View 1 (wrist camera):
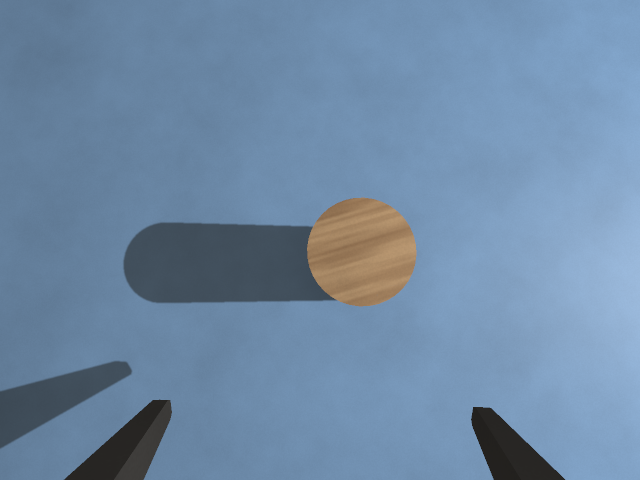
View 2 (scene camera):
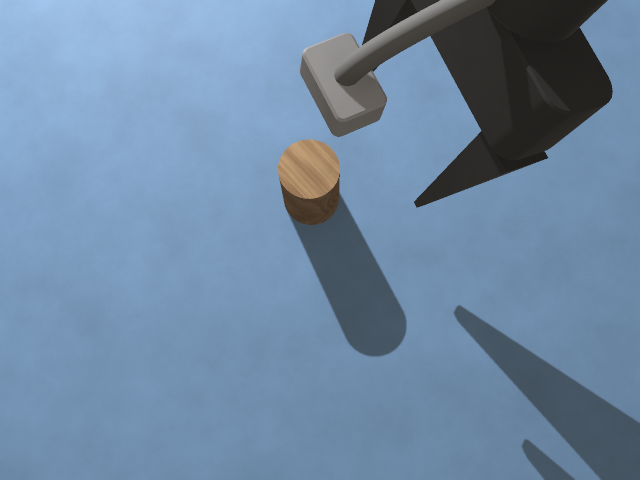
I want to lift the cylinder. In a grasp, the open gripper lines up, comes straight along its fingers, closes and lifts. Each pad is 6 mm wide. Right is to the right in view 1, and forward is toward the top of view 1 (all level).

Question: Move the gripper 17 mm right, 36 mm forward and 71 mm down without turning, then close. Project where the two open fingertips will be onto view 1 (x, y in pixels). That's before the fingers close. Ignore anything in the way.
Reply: (261, 292) and (448, 296)

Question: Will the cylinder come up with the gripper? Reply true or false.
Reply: false

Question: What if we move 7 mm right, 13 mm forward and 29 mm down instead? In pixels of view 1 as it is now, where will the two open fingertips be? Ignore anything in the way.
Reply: (219, 351) and (460, 356)

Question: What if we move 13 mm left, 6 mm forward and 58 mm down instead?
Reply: (193, 354) and (396, 359)

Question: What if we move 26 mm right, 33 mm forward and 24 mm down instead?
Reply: (264, 301) and (509, 306)
